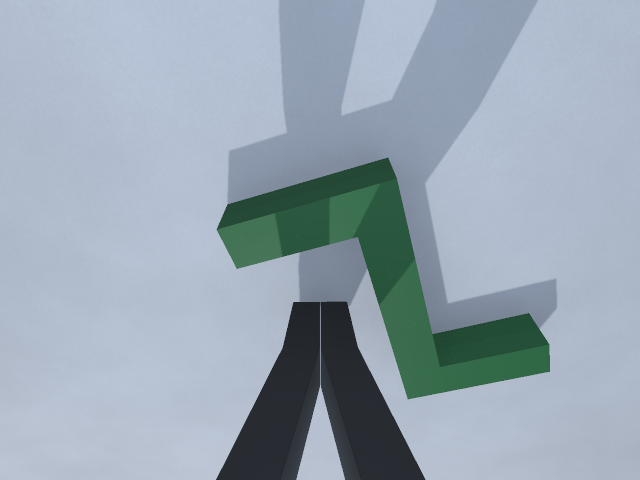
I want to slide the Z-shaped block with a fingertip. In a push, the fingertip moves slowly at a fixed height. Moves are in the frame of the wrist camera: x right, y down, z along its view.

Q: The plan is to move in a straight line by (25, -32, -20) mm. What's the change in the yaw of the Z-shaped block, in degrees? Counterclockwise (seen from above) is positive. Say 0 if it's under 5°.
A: -22

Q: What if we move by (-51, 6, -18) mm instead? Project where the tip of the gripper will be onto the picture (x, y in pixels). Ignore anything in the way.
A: (149, 355)

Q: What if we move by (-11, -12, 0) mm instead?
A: (289, 286)
